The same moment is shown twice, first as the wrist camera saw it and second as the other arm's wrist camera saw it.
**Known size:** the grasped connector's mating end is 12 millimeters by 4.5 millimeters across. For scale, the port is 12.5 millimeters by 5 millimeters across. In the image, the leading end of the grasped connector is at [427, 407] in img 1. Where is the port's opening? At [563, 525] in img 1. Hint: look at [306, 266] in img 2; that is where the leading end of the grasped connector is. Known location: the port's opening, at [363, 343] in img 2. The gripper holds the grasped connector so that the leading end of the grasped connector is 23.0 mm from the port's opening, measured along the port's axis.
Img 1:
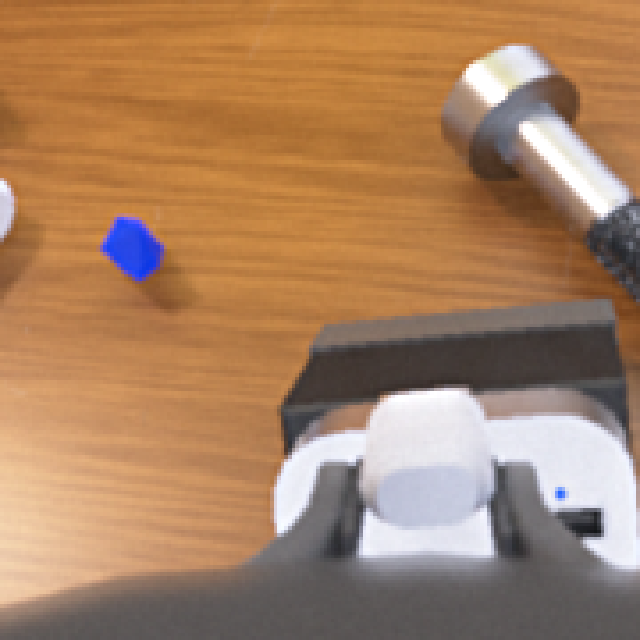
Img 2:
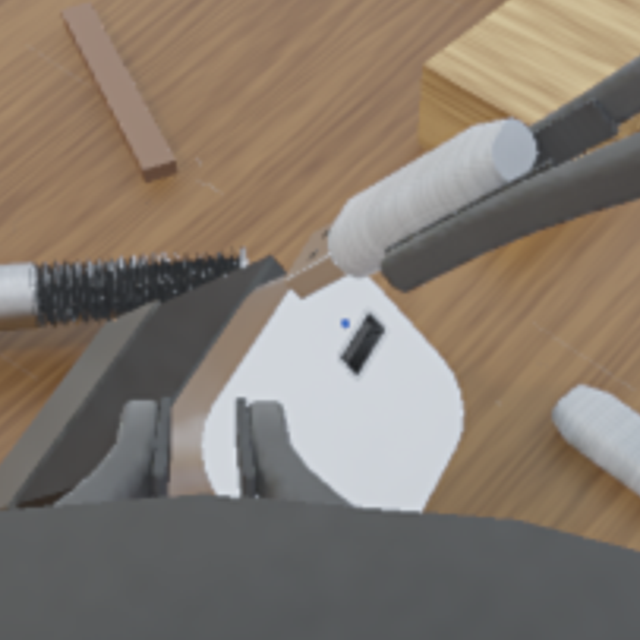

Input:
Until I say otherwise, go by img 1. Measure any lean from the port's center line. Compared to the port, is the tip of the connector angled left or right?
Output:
Left.
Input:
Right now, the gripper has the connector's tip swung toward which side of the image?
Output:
Left
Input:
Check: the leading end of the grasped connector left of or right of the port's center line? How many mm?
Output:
21 mm left
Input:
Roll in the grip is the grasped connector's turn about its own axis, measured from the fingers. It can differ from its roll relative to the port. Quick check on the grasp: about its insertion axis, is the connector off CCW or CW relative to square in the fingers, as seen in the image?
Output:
CCW
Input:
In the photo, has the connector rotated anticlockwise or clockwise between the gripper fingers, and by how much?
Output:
It has rotated 6° anticlockwise between the fingers.
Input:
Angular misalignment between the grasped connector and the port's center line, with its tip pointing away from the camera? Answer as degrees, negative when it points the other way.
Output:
+3
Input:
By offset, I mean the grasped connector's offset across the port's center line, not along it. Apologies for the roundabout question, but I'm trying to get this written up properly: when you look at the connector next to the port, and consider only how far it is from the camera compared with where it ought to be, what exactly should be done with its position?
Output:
Move it farther from the camera
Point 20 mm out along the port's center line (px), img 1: [566, 574]
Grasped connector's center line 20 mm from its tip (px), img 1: [427, 442]
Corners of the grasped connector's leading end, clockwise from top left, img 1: [380, 395], [470, 386], [473, 418], [384, 427]
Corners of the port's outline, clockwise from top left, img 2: [369, 310], [386, 329], [357, 377], [339, 358]
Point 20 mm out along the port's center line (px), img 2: [440, 317]
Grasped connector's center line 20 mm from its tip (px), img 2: [392, 219]
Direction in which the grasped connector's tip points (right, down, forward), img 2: [-0.57, 0.26, 0.78]
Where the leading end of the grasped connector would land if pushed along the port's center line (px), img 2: [221, 303]
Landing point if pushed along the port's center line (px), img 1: [437, 365]
